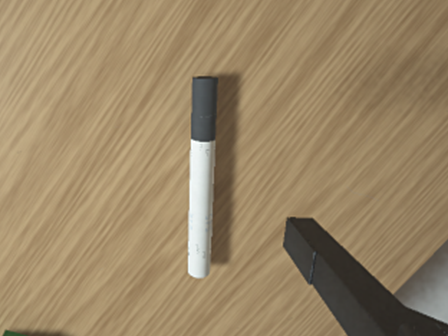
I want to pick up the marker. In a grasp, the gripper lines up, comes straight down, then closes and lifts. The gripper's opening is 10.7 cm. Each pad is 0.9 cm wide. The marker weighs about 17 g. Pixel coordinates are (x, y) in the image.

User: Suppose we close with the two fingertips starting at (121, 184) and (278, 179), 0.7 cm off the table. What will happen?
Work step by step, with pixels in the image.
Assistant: Way in: clear.
The fingers overlap it by 0.9 cm from their tips.
Width at the pads: 1.5 cm
Once gripped, the pads press on it head-on.
Weight: about 17 g
Center of mass: (201, 180), 0.1 cm horizontally from the middle of where it's gripped
The pads can hold that.
Answer: It's held firmly, and lifts cleanly.
